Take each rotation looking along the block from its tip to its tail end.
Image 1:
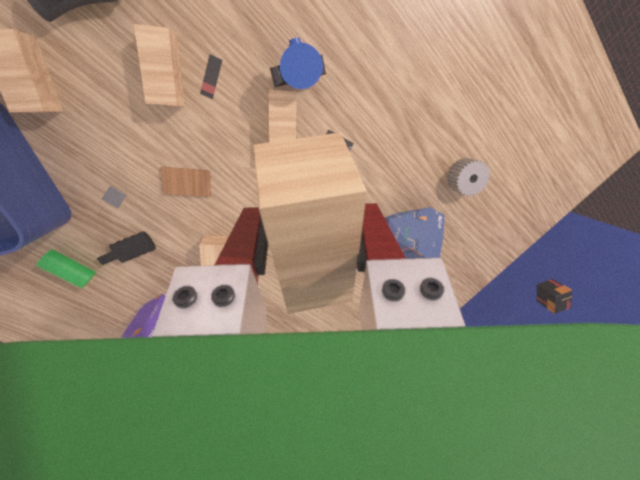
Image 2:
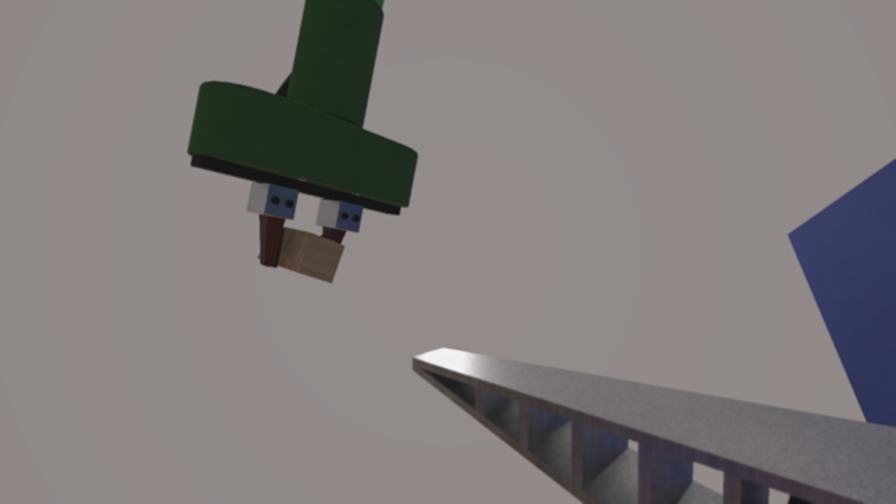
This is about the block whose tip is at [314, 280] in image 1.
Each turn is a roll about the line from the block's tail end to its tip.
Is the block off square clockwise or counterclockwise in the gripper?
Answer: clockwise

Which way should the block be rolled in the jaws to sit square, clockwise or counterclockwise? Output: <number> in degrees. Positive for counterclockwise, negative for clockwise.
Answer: 10.0
